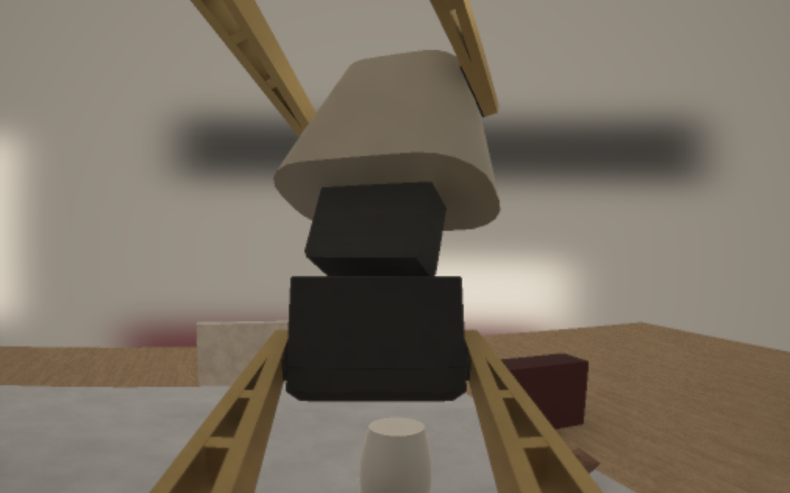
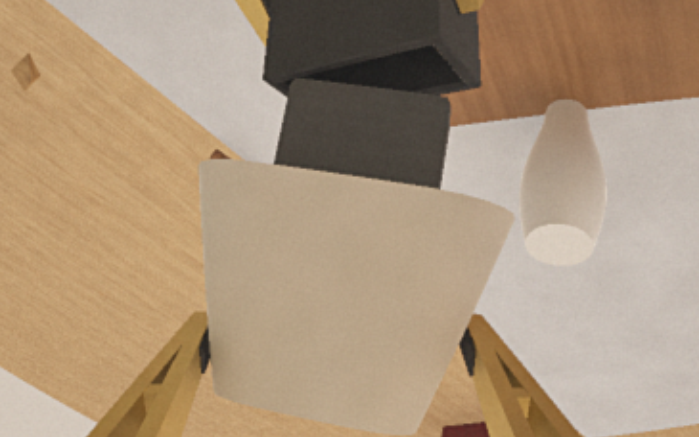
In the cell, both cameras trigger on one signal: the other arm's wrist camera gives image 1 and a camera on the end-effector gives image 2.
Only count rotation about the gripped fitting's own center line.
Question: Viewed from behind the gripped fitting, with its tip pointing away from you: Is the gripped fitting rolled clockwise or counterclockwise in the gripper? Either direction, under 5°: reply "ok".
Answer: counterclockwise

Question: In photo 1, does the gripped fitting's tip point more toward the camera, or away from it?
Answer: toward
